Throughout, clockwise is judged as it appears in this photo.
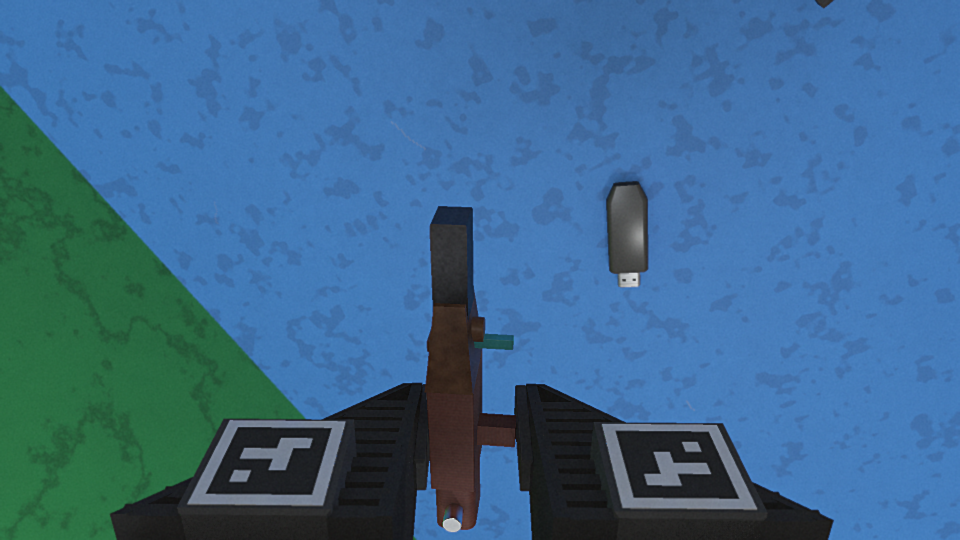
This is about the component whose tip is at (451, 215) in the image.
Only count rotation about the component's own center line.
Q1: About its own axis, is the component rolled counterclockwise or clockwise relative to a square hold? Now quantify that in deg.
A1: clockwise, 6°
